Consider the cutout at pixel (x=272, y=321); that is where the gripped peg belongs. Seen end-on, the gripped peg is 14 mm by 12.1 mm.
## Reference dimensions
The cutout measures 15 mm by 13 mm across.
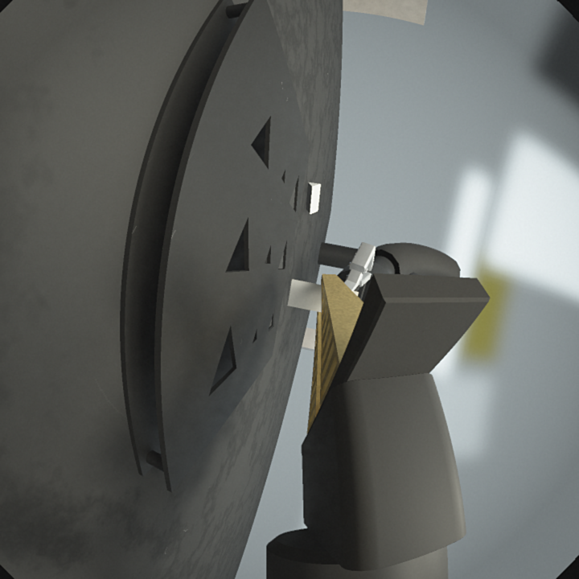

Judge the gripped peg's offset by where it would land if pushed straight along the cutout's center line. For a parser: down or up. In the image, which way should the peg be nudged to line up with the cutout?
down

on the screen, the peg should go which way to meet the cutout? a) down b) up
a

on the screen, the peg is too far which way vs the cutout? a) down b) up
b

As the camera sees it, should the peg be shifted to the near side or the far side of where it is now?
the far side

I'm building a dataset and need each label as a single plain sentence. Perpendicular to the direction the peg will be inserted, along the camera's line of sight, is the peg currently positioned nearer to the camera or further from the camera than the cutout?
It is positioned nearer to the camera.

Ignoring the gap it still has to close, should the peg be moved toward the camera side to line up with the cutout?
No
